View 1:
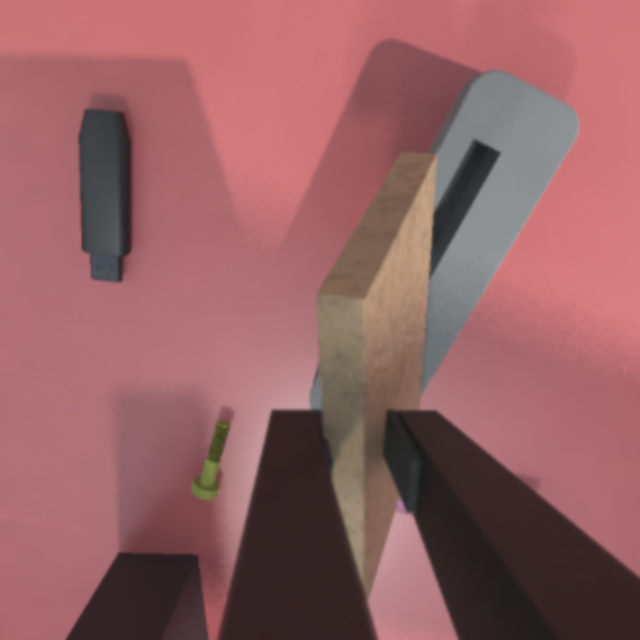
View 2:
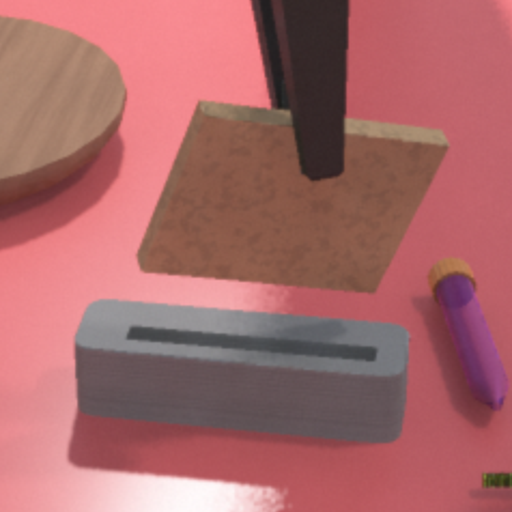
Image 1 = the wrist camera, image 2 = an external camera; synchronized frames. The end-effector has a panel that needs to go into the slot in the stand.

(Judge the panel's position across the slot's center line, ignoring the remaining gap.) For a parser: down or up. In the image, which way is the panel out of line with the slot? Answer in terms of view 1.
down

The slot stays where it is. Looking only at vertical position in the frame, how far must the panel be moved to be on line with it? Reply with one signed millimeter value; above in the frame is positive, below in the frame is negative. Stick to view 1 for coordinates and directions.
+1.4 mm

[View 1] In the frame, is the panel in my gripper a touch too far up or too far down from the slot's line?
down

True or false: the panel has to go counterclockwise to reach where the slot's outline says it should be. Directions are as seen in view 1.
False.

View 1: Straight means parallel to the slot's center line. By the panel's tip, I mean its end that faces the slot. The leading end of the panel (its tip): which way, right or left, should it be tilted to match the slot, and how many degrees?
Left, 12°

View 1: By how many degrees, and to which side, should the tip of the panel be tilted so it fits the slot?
12° to the left

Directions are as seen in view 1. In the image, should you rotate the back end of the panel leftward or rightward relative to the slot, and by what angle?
Rightward, 12°

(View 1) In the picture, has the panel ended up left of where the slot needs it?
Yes

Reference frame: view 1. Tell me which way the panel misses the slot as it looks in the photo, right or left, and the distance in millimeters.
Left, 0.6 millimeters

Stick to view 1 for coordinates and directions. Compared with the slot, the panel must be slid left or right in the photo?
Right

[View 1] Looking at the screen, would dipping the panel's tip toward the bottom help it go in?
Yes

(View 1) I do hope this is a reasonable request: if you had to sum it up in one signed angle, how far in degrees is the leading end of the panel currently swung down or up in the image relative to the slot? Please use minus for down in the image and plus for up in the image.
+16°
